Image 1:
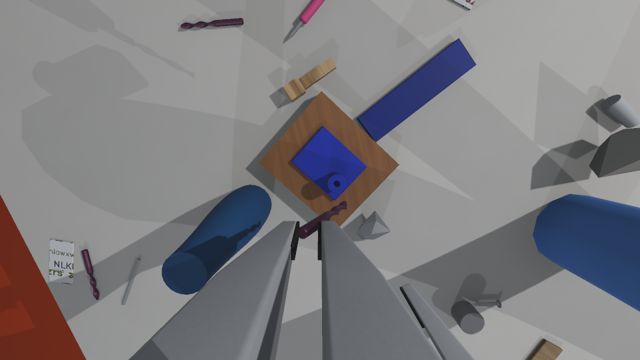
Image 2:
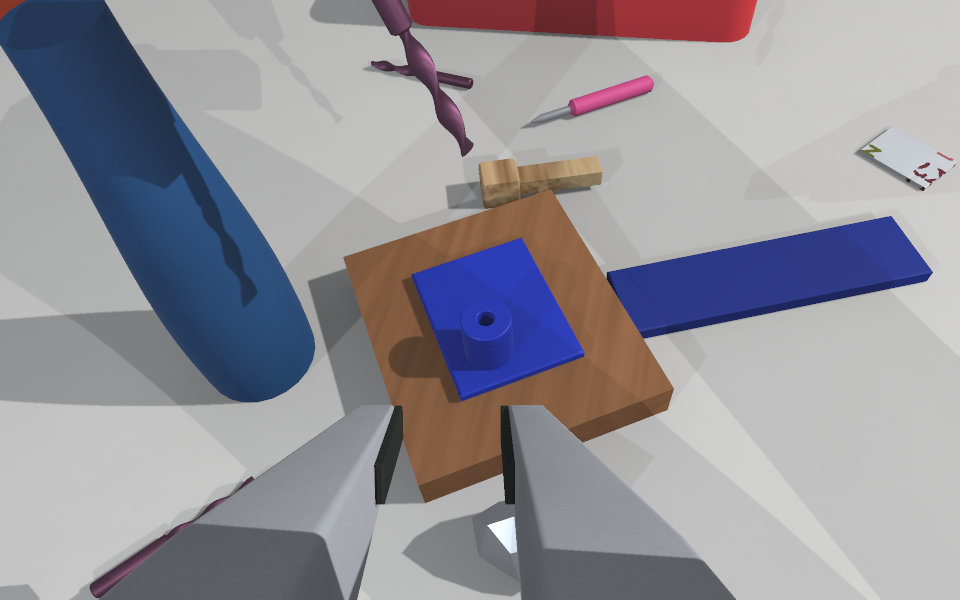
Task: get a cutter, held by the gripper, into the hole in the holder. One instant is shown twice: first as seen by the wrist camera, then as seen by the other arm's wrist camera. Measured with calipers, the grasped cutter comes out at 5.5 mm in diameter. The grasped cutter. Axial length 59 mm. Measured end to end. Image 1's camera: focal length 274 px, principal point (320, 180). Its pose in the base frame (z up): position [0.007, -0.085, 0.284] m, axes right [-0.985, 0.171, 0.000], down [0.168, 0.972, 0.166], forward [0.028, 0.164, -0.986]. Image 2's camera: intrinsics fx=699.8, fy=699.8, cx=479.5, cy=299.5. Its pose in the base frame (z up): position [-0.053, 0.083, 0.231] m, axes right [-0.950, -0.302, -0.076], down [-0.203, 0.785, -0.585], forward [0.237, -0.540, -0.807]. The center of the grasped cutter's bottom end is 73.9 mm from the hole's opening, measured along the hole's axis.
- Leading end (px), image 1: (345, 204)
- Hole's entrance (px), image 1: (336, 183)
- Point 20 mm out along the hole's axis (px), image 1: (338, 188)
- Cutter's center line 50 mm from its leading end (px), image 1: (310, 227)
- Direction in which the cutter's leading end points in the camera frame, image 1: [0.41, -0.14, 0.90]
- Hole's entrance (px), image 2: (485, 318)
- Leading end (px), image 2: (467, 149)
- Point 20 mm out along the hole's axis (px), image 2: (480, 281)
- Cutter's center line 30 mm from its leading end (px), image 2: (407, 39)
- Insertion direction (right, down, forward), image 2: [0.08, 0.58, 0.81]
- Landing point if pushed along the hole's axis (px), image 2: (487, 319)
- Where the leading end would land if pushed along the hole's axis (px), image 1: (337, 184)
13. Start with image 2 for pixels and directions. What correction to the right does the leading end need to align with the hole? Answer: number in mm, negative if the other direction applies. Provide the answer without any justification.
-0.7
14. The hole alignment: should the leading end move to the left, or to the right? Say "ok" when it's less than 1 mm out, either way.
ok
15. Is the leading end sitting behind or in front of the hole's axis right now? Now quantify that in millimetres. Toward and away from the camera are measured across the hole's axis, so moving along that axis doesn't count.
In front, 0.5 mm
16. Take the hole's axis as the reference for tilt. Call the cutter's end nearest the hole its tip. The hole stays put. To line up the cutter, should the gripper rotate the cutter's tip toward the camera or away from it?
Rotate the tip 15° away from the camera.
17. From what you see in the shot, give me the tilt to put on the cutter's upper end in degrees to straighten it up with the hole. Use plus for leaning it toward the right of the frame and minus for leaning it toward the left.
20°
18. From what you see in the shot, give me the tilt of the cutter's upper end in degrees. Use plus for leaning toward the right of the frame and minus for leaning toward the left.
-20°
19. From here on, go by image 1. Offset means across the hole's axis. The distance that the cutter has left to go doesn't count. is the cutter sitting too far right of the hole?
yes
